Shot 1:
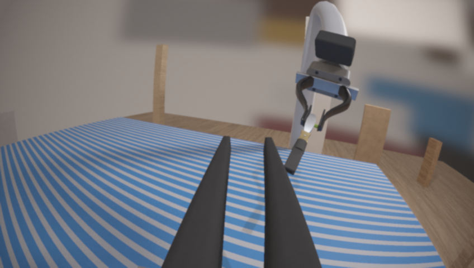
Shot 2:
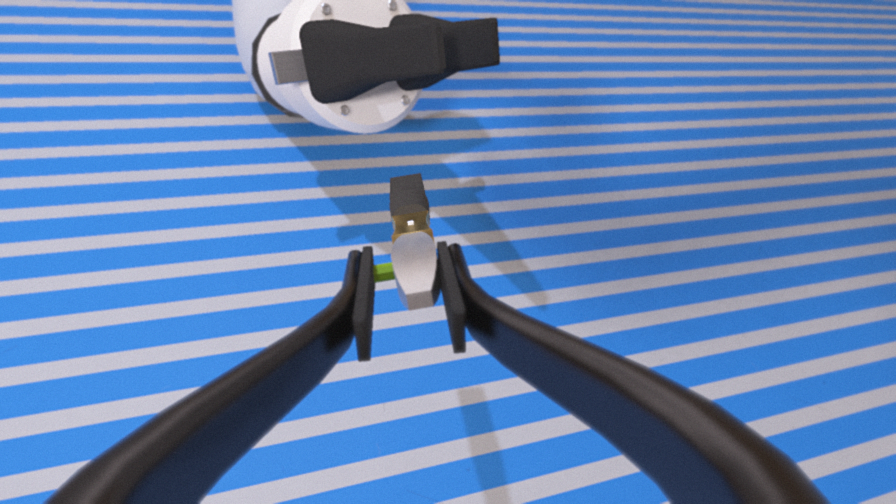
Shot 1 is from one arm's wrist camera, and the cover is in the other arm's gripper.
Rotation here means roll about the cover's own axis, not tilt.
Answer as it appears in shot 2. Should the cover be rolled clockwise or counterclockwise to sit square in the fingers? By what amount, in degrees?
6° clockwise
